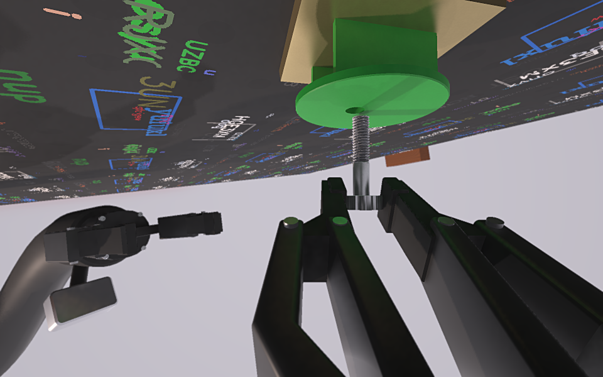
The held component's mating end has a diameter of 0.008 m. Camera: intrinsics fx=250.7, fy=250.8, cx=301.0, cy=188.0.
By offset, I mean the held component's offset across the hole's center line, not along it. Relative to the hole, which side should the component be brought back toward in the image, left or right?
Left
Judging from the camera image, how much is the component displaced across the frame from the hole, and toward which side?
3 mm toward the right
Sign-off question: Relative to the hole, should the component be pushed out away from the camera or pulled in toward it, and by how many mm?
In toward the camera, 4 mm
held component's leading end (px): [360, 117]
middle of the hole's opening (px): [355, 110]
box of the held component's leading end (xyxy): [352, 114, 369, 119]
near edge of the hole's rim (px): [354, 107]
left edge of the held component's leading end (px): [352, 117]
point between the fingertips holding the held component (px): [360, 197]
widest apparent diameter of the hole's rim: 20 px
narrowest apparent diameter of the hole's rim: 6 px
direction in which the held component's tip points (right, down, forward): [0.00, -1.00, 0.02]
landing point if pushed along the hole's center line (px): [360, 113]
